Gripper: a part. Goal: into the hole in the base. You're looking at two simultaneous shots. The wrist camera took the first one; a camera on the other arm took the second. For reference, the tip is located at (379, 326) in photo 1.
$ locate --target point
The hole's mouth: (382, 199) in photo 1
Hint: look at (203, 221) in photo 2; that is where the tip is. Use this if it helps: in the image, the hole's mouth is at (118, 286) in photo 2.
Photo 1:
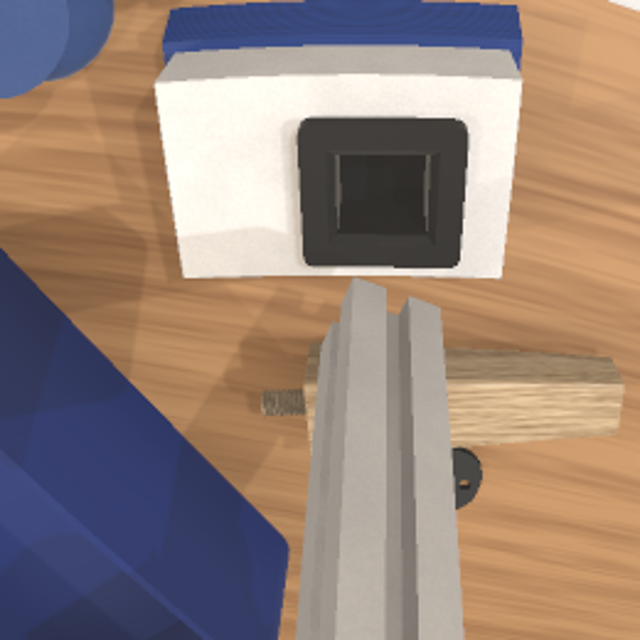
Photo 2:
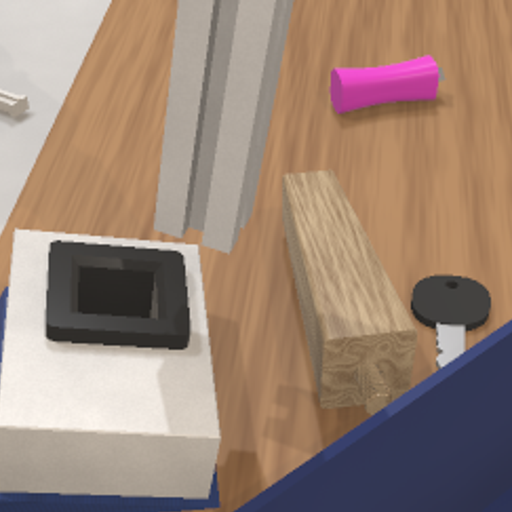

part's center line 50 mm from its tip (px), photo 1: (377, 494)
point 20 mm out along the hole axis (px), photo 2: (123, 221)
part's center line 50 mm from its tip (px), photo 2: (234, 20)
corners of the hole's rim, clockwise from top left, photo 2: (79, 259), (156, 266), (159, 314), (78, 308)
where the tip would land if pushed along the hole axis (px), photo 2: (192, 293)
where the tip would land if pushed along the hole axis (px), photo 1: (380, 272)
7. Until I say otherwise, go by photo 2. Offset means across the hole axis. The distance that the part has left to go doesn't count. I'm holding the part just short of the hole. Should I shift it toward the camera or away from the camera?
I should shift it toward the camera.
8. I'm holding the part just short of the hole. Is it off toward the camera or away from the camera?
It's off away from the camera.
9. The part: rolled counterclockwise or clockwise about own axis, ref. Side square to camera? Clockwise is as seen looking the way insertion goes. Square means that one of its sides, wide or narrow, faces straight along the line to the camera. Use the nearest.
clockwise
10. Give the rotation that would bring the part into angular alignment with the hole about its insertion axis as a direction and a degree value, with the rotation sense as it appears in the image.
anticlockwise 22 deg
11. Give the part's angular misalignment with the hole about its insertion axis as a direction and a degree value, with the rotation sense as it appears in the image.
clockwise 22 deg
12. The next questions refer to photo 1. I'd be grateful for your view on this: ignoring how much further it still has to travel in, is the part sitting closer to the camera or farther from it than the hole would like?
farther
